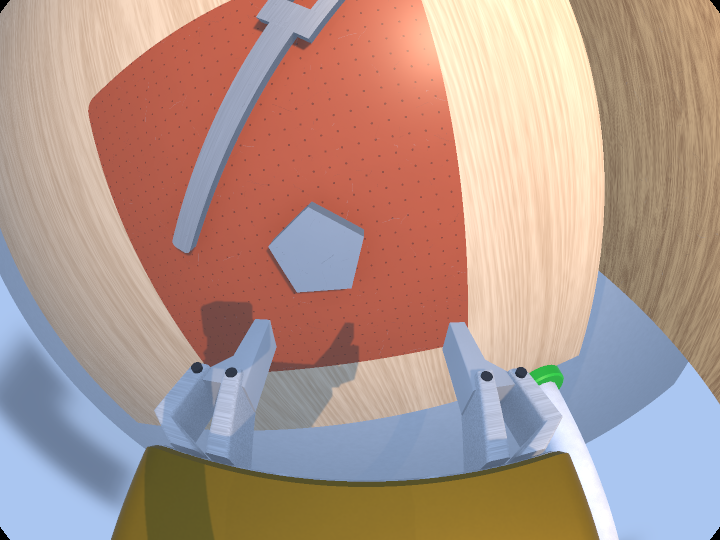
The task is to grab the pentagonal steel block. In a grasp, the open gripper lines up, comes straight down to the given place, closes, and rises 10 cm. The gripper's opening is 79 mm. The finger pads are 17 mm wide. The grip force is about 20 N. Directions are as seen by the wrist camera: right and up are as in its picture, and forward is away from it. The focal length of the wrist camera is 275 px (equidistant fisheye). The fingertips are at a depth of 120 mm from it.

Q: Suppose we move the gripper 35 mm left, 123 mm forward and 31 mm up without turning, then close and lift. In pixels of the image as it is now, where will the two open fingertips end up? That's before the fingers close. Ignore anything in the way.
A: (277, 268) and (364, 270)

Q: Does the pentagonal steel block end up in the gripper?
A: Yes
